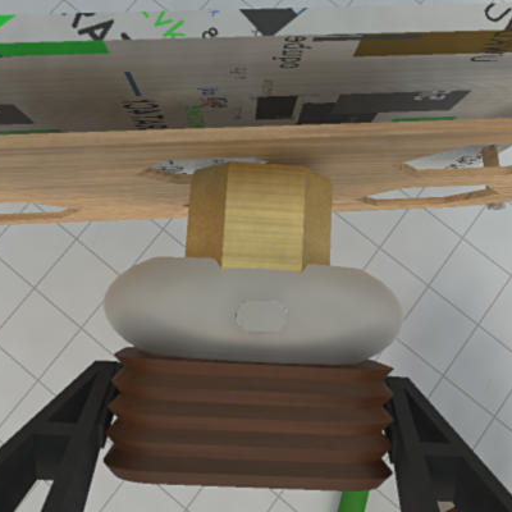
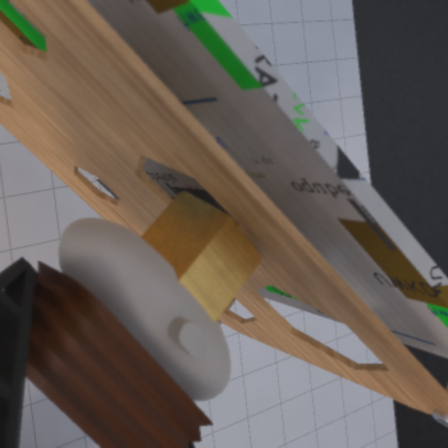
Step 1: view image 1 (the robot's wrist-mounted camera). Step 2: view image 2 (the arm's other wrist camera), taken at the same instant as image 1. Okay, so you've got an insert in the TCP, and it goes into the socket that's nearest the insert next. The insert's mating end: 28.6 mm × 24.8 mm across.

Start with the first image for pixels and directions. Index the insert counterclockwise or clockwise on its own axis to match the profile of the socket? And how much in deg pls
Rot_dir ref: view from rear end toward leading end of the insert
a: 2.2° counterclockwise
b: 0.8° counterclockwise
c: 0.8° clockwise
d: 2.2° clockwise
a
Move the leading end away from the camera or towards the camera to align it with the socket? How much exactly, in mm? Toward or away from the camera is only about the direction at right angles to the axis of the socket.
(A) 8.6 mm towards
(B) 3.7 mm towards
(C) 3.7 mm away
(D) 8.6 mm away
C
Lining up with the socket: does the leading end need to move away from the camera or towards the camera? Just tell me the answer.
Away
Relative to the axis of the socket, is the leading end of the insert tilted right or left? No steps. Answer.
Right
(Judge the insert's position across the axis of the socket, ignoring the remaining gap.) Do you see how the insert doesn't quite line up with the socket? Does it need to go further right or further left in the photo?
It needs to go further left.
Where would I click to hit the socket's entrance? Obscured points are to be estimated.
(212,172)
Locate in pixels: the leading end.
(262,174)
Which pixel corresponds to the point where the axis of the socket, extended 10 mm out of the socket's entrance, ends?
(213,220)
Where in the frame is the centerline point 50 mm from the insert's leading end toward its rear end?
(247,440)
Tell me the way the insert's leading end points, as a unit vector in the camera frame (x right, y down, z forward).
[0.05, -0.97, 0.24]
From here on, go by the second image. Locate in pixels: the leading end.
(214,229)
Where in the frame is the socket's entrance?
(183,197)
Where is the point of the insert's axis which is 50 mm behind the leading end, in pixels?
(79,394)
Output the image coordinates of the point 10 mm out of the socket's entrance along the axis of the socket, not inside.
(160,229)
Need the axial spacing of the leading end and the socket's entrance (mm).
1.5 mm
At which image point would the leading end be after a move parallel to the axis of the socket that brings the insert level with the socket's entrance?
(217,224)
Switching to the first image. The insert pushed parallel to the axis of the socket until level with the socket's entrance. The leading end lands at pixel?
(262,167)
